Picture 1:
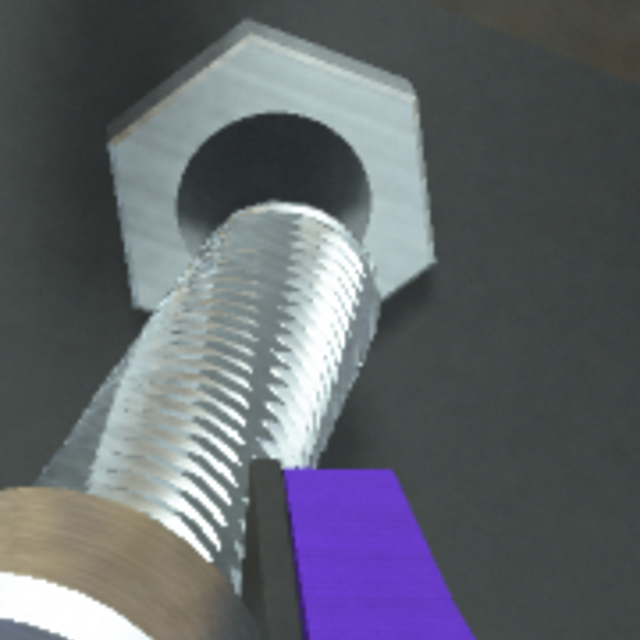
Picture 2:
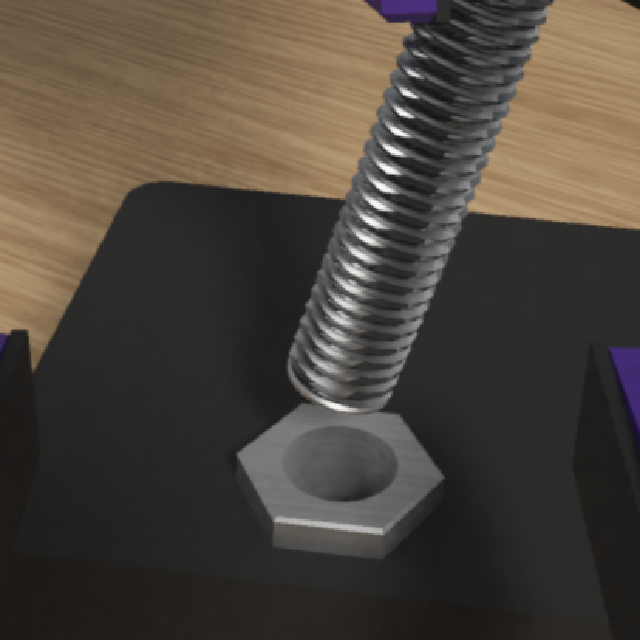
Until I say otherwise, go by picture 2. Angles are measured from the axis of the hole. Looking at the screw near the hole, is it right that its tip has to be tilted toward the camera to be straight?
No

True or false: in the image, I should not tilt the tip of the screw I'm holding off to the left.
True

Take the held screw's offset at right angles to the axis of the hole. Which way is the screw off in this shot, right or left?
It's off to the left.

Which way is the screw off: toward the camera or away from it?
Away from the camera, 2 mm.
